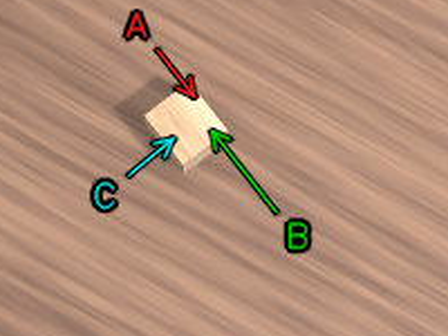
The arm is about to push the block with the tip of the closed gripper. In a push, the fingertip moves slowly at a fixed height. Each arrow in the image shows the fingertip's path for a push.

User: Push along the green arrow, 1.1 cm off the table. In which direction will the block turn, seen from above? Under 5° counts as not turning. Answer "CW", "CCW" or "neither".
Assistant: CCW
